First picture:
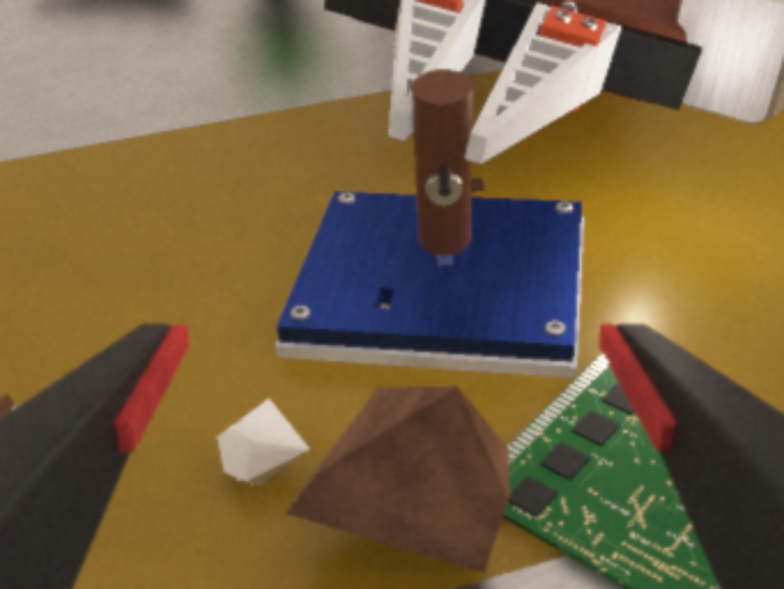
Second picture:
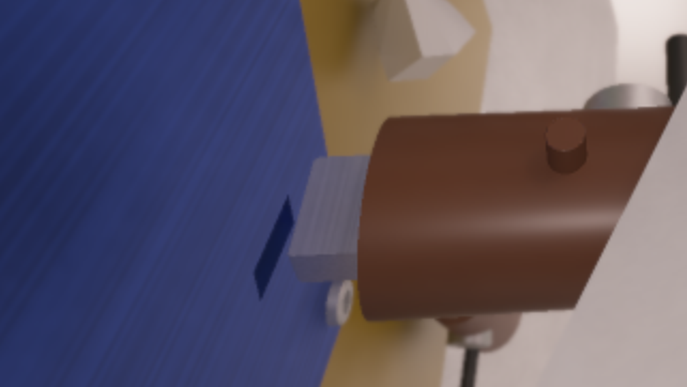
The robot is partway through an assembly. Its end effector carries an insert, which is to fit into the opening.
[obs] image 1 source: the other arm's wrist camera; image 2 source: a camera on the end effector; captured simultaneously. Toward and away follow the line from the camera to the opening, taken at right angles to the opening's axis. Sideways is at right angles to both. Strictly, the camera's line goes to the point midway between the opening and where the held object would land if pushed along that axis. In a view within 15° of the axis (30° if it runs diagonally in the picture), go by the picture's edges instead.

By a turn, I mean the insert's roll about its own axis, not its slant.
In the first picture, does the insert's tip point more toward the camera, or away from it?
Away

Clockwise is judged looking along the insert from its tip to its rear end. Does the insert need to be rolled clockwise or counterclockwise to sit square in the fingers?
Counterclockwise

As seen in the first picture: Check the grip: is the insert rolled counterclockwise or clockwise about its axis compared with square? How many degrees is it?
17° counterclockwise

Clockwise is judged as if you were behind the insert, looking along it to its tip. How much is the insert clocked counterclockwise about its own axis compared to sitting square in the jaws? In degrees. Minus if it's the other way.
17

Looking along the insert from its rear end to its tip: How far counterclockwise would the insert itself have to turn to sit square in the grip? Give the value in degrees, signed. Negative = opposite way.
-17
